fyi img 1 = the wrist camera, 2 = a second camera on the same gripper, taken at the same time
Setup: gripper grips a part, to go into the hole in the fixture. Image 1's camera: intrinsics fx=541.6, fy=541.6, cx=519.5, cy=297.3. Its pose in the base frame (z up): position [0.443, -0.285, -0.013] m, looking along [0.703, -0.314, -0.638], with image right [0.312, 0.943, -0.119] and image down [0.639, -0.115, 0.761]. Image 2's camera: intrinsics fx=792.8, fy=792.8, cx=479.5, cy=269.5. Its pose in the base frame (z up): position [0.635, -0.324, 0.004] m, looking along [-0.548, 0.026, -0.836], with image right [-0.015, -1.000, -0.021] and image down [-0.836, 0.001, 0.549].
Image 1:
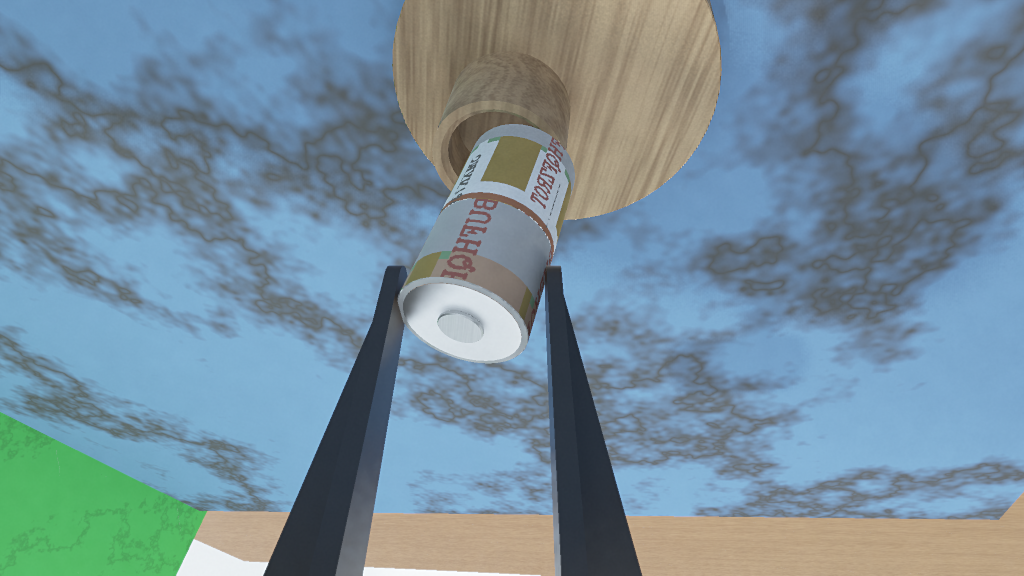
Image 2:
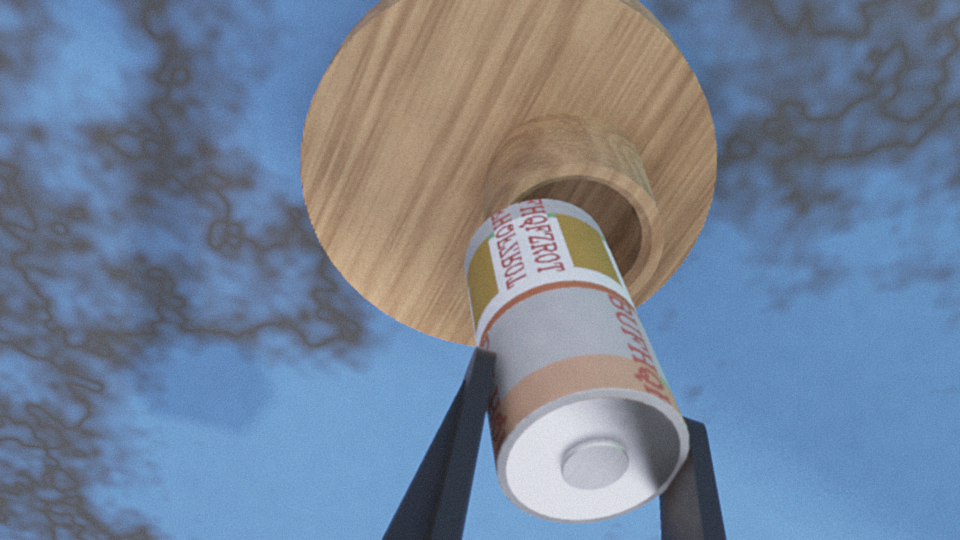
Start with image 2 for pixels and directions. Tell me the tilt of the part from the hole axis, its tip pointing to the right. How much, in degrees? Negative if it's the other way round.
-7
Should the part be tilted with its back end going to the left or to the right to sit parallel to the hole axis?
Left
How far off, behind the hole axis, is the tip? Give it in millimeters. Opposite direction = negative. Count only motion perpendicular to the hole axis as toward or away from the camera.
-1
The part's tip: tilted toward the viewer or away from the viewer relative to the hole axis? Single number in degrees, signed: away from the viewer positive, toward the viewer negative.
-2
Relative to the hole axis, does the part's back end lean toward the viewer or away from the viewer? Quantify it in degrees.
2° away
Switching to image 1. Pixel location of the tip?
(522, 170)
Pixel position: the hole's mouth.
(498, 162)
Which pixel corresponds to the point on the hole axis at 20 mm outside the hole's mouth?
(488, 202)
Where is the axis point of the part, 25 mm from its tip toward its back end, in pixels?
(501, 224)
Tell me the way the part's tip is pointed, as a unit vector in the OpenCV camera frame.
[0.24, -0.75, 0.61]
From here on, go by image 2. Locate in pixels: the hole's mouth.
(572, 245)
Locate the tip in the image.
(535, 260)
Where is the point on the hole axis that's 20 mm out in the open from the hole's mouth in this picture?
(579, 294)
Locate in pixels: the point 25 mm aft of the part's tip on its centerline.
(555, 328)
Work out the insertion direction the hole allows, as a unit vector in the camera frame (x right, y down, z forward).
[0.02, -0.55, 0.84]
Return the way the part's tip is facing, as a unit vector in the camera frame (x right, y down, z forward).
[-0.10, -0.57, 0.82]
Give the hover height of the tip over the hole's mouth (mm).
7
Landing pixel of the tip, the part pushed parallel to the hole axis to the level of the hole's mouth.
(534, 244)
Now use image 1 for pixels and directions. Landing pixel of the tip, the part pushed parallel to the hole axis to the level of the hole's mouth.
(525, 157)
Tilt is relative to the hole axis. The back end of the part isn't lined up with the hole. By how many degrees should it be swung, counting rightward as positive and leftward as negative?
+7°
